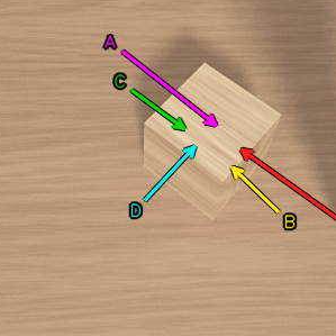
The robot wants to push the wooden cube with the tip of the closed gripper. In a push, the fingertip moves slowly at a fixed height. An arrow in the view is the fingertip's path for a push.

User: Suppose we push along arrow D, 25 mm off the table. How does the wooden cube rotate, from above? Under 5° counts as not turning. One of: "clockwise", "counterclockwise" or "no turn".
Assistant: no turn
